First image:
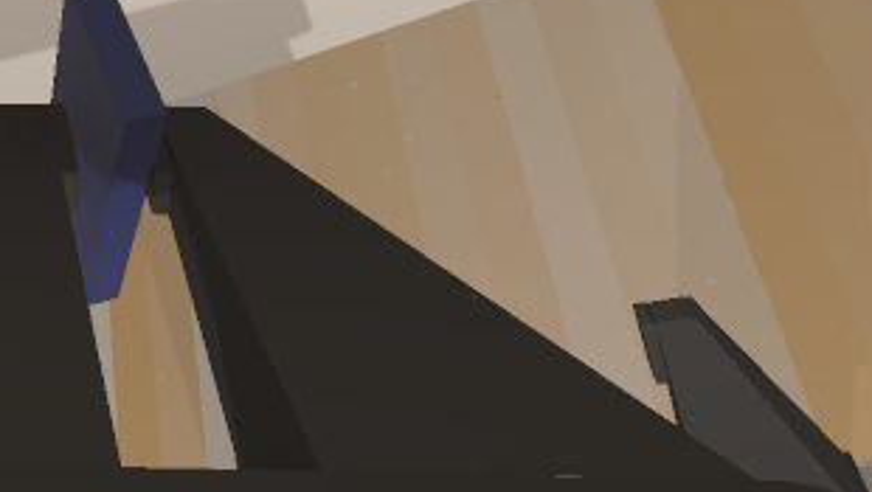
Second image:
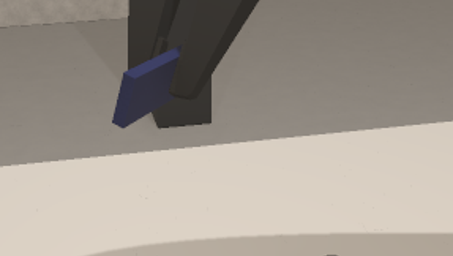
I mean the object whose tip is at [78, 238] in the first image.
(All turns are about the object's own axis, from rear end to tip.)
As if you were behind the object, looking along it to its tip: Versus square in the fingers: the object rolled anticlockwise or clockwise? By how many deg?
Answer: 16° anticlockwise

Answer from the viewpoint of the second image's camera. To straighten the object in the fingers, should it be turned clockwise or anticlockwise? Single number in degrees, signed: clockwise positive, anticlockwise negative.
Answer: -16

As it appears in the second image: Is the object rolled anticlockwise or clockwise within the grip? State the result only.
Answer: Clockwise

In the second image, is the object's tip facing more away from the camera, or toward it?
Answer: Toward
